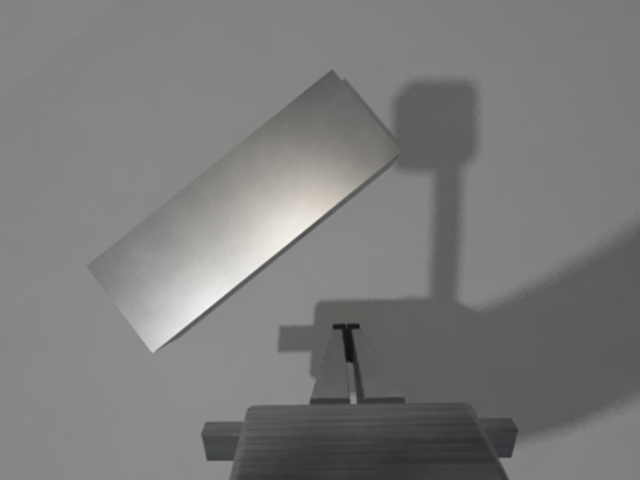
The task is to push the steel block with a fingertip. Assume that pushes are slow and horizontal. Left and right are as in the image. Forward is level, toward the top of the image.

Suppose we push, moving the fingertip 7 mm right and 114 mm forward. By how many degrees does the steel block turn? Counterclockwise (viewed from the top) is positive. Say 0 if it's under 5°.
19
